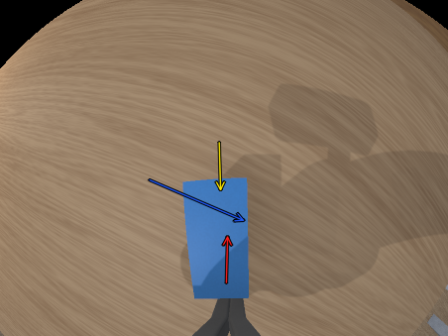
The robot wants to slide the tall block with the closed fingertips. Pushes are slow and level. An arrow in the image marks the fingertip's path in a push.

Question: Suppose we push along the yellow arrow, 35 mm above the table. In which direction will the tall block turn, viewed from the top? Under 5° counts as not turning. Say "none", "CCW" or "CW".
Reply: none

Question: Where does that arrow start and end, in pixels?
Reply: From (219, 142) to (220, 189)
